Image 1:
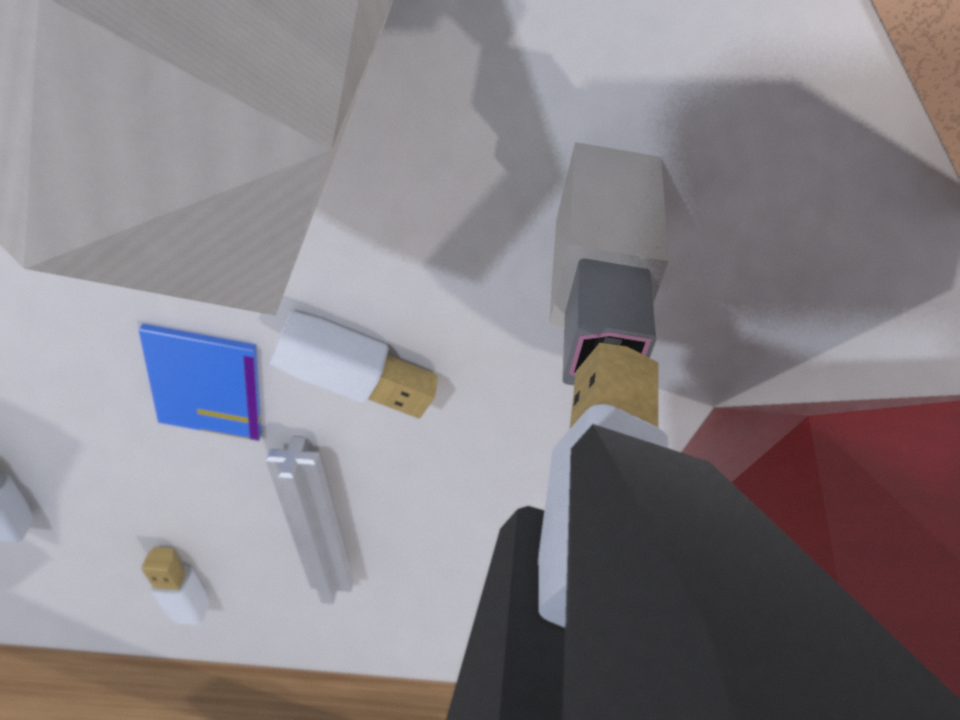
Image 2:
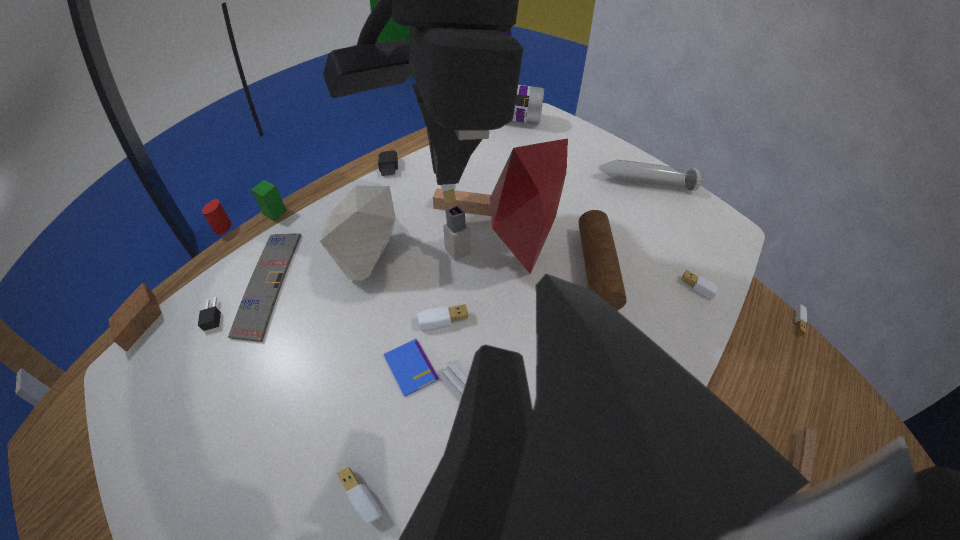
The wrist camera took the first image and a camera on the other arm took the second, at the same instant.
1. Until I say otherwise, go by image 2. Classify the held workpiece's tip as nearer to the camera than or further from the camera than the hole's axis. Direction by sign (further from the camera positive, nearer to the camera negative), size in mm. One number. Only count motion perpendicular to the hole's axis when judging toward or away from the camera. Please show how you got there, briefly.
Image 2: tip at (449, 199), hole at (455, 211)
Image 1: tip at (614, 368), hole at (607, 360)
Let g be the gap along the axis, d the offset away from image 2's camera, and s the offset to the right in image 2
s ≈ -3.0 mm
In image 2 it looks 8.5 mm out along the axis: 0.79 g + 0.61 d = 8.5
In image 1 it looks 1.0 mm out along the axis: 0.67 g - 0.56 d + 0.48 s = 1.0
Solving: g = 7.3 mm, d = 4.4 mm
Answer: 4.4

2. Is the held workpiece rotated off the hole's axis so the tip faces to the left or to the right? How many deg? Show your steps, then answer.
Tip at (449, 199)
10 mm back along its center line: (448, 188)
If it were straight, that would be at (448, 187)
The difference has a component of 0.7 px to the left
At about 1.48 px/mm, that's 0.7 / 1.48 = 0.5 mm
Its tail end leans asin(0.5 / 10) = 3° that way, so its tip points to the right
Answer: 3° right

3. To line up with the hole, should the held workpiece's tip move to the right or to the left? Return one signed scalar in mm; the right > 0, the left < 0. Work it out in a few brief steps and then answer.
Tip at (449, 199), hole at (455, 211)
Gap along the axis ≈ 7.3 mm
Pushed straight in, it lands at (450, 207)
Its miss has a component of 4.2 px to the left
Scale that way ≈ 1.42 px/mm
Offset = 4.2 / 1.42 = 3.0 mm
Answer: 3.0

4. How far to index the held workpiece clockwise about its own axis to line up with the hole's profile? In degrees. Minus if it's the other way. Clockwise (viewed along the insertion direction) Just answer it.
-18

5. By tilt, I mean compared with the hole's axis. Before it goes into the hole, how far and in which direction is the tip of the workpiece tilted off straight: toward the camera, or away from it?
2° away from the camera
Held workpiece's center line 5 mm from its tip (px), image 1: (612, 398)
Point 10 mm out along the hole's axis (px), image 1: (609, 415)
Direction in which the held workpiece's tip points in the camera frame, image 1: [0.16, -0.67, 0.72]
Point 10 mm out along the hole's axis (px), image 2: (454, 199)
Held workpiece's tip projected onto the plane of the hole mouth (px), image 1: (612, 329)
